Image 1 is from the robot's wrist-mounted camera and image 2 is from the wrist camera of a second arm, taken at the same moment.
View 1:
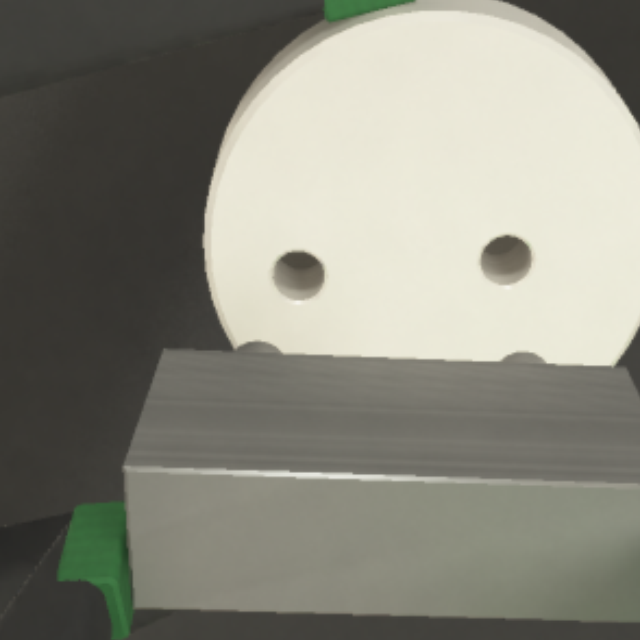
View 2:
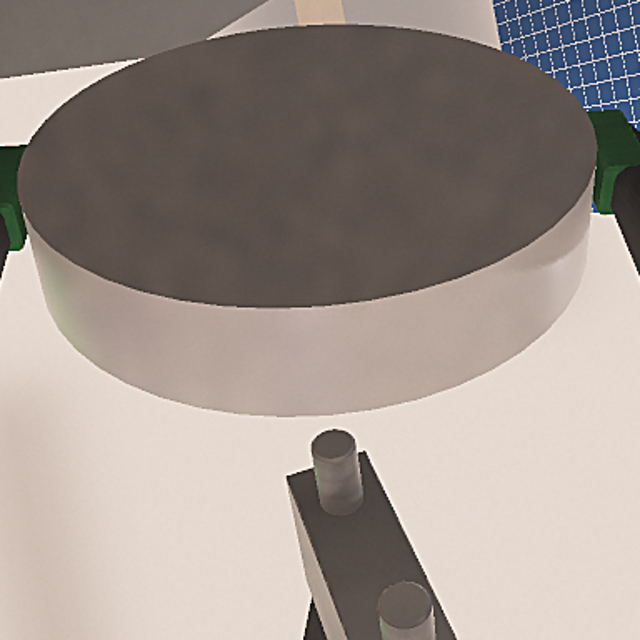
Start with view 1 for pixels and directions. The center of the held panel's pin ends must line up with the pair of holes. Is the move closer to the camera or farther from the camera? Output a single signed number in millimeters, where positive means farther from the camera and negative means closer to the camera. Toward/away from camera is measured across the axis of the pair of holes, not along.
+6.0
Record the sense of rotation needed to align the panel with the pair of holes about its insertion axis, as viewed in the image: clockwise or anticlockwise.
anticlockwise
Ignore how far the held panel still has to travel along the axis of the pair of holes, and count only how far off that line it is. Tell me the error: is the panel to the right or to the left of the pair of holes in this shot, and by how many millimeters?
To the left, 3.4 millimeters
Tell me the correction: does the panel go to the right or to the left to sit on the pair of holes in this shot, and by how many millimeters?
To the right, 3.4 millimeters
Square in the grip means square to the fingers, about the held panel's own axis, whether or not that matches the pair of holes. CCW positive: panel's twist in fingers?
-7°
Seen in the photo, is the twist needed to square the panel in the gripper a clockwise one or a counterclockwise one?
It's a counterclockwise twist.
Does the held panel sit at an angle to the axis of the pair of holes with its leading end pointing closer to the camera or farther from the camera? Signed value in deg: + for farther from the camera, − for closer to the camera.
+4
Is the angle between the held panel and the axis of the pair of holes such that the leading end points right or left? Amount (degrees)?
0°
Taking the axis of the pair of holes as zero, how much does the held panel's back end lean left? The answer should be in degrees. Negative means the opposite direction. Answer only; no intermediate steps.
0
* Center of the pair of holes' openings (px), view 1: (402, 269)
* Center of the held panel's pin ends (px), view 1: (390, 373)
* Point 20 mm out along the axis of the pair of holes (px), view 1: (407, 315)
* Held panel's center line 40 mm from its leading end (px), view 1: (398, 507)
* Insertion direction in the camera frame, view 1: [-0.04, -0.56, 0.83]
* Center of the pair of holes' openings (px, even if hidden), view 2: (307, 257)
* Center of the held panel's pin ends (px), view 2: (365, 516)
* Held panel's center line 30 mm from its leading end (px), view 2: (381, 623)
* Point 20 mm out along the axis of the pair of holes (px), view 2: (316, 360)
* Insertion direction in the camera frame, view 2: [-0.06, -0.85, -0.52]
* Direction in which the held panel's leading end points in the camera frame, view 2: [-0.12, -0.84, -0.52]
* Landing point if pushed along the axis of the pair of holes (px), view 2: (352, 264)
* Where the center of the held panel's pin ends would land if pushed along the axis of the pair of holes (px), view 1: (380, 238)
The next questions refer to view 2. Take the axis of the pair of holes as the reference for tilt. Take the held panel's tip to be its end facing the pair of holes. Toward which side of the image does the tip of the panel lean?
Left
